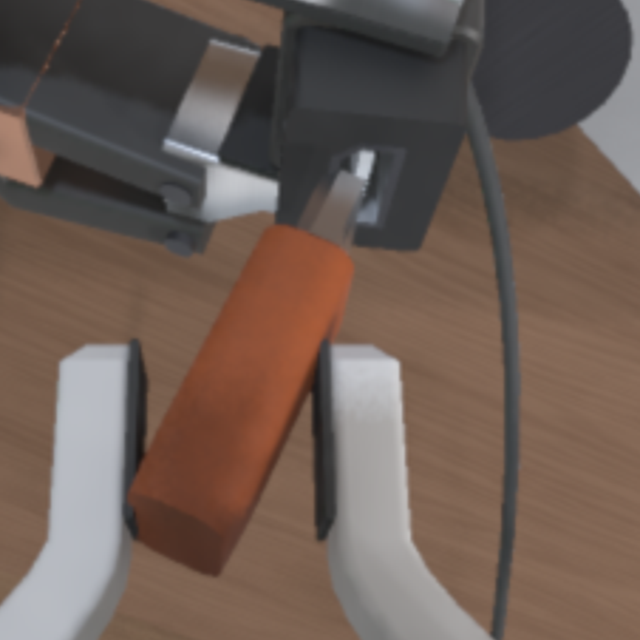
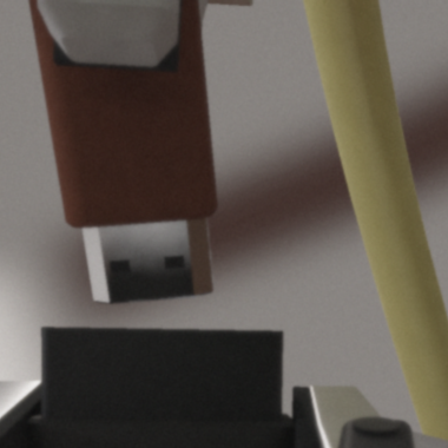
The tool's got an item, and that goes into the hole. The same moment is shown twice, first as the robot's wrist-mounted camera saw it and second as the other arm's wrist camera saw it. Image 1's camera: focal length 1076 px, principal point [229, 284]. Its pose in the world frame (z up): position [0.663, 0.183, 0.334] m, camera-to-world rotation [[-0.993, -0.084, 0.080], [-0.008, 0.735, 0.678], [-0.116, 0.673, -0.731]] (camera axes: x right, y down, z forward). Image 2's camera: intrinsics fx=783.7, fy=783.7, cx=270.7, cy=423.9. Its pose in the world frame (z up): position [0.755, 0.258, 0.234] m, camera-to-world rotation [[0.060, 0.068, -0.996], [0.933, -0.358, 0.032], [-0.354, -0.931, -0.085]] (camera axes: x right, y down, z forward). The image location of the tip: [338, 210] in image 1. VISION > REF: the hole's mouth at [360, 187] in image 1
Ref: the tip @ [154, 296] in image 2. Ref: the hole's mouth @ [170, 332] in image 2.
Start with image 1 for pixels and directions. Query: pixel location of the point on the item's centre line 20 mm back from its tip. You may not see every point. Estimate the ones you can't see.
[260, 365]
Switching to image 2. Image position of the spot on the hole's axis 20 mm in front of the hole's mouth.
[172, 163]
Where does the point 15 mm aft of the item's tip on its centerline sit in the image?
[136, 162]
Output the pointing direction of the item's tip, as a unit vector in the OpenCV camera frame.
[0.07, 0.92, 0.38]
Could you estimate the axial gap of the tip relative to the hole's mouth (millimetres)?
4.0
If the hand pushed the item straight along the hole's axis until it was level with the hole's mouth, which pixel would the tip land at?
[154, 331]
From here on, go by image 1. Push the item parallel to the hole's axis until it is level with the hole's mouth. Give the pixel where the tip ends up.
[340, 176]
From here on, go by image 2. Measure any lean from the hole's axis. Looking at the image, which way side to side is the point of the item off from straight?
Right
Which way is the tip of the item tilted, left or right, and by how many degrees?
Right, 7 degrees
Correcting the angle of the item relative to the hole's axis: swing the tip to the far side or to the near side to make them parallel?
near side
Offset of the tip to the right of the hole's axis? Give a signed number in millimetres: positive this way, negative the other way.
-2.0
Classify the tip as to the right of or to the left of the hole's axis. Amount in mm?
2.0 mm left
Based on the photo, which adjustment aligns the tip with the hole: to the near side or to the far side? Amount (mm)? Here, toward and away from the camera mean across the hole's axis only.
2.0 mm to the far side
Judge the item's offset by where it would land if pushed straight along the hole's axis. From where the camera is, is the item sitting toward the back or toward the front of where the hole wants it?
front
